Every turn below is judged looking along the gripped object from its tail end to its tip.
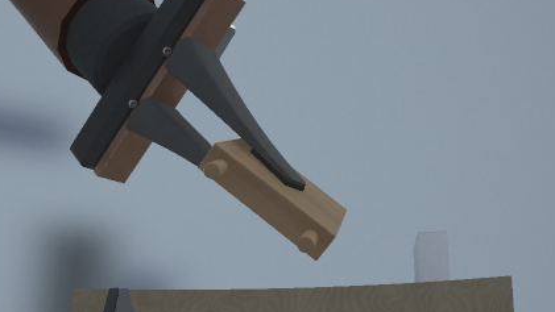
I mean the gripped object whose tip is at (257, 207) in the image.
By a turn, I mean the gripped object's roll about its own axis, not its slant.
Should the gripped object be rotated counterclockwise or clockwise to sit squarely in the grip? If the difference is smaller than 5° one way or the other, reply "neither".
neither
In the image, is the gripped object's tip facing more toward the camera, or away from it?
toward
